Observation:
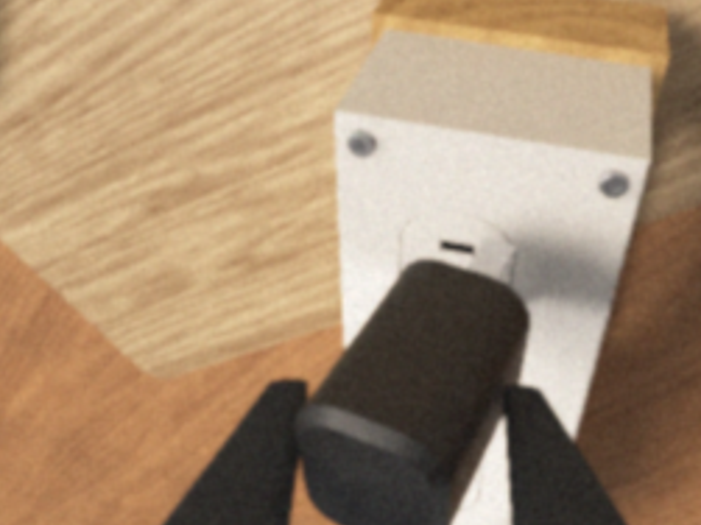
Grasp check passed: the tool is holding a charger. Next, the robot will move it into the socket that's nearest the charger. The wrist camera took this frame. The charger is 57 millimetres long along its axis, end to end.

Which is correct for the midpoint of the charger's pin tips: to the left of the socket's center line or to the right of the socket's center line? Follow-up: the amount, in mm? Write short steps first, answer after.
Tip at (497, 267), socket at (455, 270)
Gap along the axis ≈ 3.9 mm
Pushed straight in, it lands at (500, 255)
Its miss has a component of 40.2 px right
Scale that way ≈ 4.76 px/mm
Offset = 40.2 / 4.76 = 8.4 mm
Final answer: Right, 8.4 mm

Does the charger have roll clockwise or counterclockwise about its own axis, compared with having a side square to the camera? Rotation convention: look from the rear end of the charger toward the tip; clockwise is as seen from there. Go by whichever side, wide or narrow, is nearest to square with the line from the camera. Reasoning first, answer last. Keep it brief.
Across its tip, its midline runs from (483, 262) to (512, 272)
Square to the camera, that would run from (484, 259) to (511, 275)
So it's rolled about 17° counterclockwise
Final answer: Counterclockwise

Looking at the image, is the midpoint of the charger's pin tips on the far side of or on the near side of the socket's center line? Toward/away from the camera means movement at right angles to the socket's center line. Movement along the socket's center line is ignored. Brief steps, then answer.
Tip at (497, 267), socket at (455, 270)
Gap along the axis ≈ 3.9 mm
Pushed straight in, it lands at (500, 255)
Its miss has a component of 25.8 px to the near side
Scale that way ≈ 3.58 px/mm
Offset = 25.8 / 3.58 = 7.2 mm
Final answer: Near side

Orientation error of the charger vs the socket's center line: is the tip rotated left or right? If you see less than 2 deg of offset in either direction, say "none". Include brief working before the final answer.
Tip at (497, 267)
50 mm back along its center line: (386, 457)
If it were straight, that would be at (450, 474)
The difference has a component of 66.5 px left
At about 6.4 px/mm, that's 66.5 / 6.4 = 10.4 mm
Its rear end leans asin(10.4 / 50) = 12° that way, so its tip points right
Final answer: Right

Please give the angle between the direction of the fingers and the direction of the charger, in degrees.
24 deg

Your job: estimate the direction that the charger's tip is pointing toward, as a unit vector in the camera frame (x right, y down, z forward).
[0.38, -0.60, 0.70]
